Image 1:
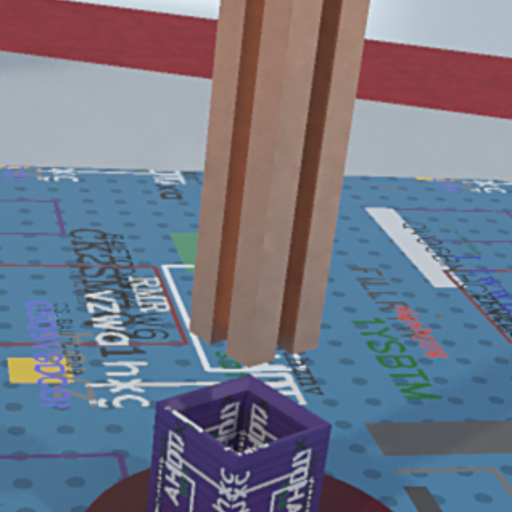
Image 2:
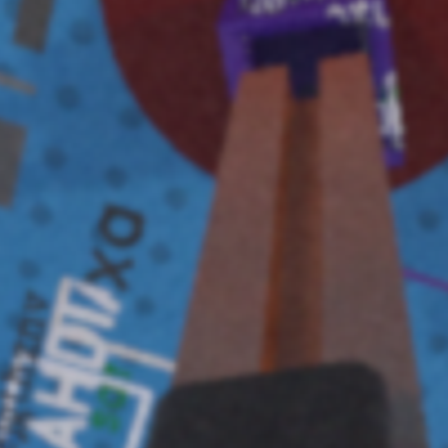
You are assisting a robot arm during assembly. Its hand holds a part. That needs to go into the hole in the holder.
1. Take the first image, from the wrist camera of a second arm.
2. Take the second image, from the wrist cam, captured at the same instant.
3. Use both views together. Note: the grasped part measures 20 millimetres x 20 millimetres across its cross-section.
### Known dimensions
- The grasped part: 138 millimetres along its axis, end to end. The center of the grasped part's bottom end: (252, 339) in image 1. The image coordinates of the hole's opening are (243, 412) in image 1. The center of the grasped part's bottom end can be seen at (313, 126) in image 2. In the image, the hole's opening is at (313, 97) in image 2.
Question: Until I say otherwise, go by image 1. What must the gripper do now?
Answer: It's lined up and straight, so guide it straight in.

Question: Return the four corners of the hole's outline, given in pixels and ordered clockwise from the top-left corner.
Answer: (176, 404), (248, 382), (311, 421), (238, 446)

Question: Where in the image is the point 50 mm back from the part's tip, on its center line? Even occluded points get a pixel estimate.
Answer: (280, 112)

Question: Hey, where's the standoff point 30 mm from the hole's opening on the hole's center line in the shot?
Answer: (258, 291)

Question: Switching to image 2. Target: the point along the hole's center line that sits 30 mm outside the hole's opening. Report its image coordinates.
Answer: (313, 148)

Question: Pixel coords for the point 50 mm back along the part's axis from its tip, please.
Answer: (312, 240)

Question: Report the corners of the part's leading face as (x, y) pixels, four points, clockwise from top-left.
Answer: (240, 73), (367, 52), (383, 178), (263, 196)

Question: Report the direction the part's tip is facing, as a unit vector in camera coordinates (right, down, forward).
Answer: [0.00, -0.55, 0.84]

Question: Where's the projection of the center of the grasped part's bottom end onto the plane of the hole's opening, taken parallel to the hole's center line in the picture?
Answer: (313, 97)

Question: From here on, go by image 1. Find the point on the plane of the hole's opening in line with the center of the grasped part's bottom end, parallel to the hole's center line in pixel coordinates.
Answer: (243, 412)

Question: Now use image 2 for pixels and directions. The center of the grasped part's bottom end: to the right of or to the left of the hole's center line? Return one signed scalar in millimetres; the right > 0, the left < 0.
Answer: 0.0
